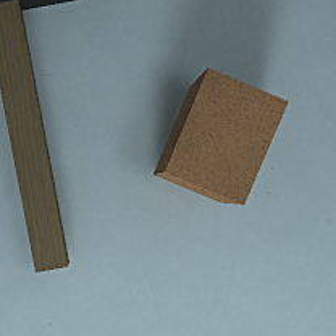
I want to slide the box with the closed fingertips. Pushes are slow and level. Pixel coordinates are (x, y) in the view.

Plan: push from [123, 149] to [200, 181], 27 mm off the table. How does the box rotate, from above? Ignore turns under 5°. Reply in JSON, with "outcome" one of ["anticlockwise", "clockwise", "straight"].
{"outcome": "anticlockwise"}

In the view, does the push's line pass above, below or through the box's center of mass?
Below it

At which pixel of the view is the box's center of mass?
[215, 141]

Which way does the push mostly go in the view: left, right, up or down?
right
